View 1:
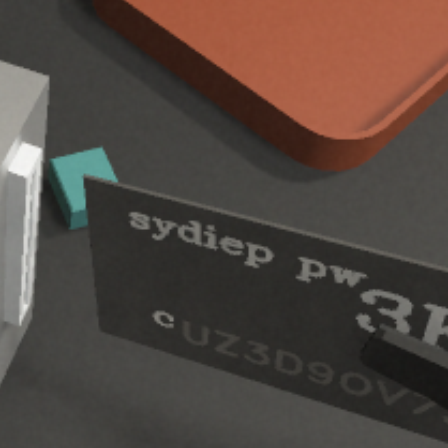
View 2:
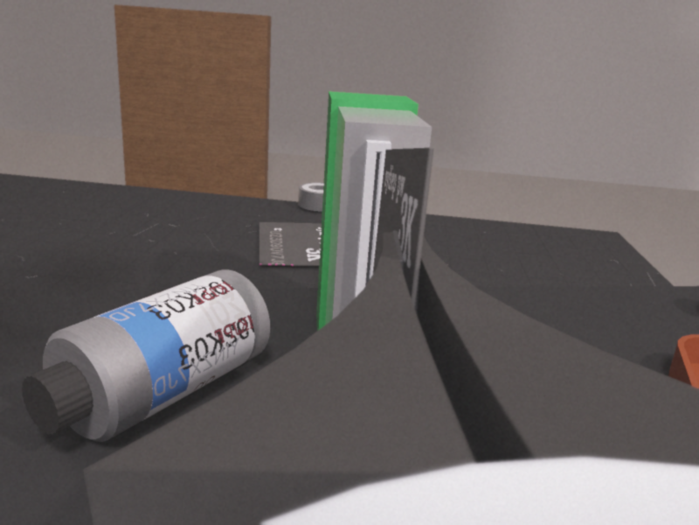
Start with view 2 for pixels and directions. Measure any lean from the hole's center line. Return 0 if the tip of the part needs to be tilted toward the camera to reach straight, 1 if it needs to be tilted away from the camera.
0

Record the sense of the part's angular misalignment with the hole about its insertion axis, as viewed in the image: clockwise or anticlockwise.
clockwise

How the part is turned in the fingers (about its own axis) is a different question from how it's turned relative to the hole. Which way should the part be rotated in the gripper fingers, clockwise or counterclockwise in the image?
Counterclockwise

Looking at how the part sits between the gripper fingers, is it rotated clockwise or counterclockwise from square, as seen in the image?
Clockwise

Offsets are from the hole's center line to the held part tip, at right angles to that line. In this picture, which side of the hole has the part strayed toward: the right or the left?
It has strayed toward the right.

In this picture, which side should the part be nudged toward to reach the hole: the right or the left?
It should be nudged toward the left.

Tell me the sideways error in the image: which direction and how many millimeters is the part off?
Right, 2 mm

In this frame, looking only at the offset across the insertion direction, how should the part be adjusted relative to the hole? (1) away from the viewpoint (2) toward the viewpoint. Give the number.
1
